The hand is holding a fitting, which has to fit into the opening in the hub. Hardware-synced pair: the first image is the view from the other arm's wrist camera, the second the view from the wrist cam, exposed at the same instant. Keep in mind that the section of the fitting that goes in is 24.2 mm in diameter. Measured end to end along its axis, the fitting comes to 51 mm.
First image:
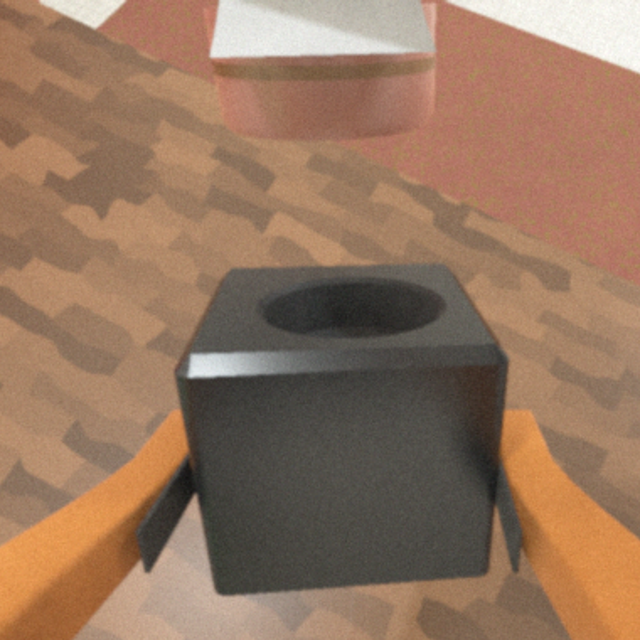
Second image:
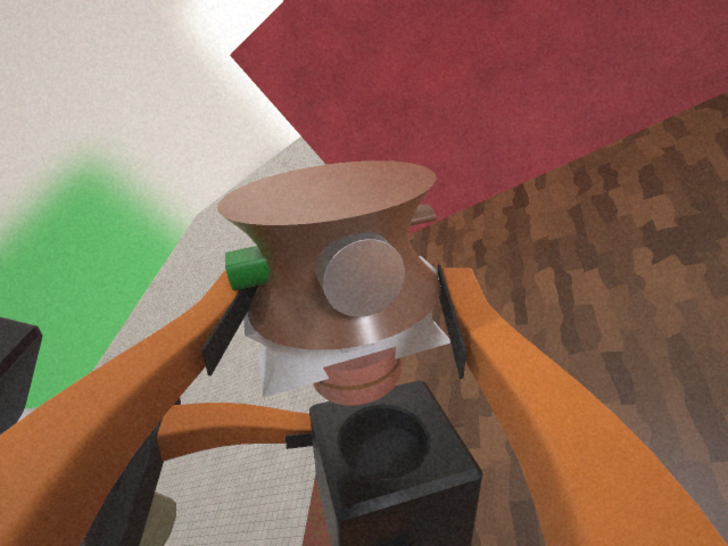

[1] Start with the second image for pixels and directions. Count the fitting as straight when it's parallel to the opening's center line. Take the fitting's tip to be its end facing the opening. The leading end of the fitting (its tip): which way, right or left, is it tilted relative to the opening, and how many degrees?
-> Right, 6°
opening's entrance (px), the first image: (352, 303)
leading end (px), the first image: (329, 121)
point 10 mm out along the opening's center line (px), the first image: (350, 233)
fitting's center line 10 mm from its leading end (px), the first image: (322, 20)
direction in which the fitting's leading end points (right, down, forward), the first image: [0.01, 0.84, 0.55]
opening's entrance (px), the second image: (383, 438)
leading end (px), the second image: (357, 374)
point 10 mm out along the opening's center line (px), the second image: (383, 413)
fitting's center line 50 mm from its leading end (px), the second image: (328, 192)
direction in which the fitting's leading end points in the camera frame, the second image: [0.12, 0.89, 0.44]
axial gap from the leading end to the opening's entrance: 24.4 mm
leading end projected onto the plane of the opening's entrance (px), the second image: (359, 438)
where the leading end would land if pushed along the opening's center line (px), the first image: (338, 320)
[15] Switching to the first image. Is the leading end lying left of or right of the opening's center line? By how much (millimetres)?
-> left, 2.0 mm
